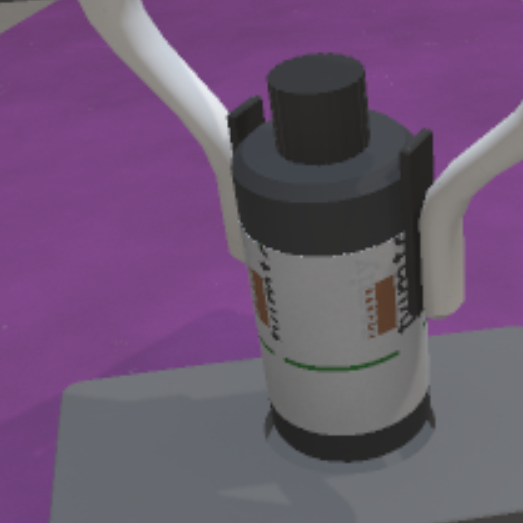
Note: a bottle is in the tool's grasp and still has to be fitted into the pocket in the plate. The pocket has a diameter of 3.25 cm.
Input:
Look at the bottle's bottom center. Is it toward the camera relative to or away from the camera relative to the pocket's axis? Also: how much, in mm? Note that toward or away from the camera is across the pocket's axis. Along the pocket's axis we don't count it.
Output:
0.7 mm toward
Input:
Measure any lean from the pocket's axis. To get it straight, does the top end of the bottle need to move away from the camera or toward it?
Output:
Away
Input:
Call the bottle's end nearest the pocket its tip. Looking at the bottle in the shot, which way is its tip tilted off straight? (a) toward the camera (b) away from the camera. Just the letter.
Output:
b
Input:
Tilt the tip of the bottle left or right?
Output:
Left
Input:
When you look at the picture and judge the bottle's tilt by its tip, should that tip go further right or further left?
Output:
The tip should go further left.
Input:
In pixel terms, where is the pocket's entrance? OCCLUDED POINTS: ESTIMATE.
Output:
(349, 421)
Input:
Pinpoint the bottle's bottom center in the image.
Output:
(351, 413)
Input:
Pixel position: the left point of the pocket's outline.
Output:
(264, 426)
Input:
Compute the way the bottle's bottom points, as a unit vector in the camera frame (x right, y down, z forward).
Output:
[0.09, 0.72, 0.69]
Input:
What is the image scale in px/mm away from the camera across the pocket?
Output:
3.0
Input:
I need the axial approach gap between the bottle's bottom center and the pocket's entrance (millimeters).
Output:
2.3
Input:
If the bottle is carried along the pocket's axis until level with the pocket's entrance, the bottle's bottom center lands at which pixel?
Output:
(352, 423)
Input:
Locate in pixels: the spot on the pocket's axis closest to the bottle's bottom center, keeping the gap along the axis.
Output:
(348, 411)
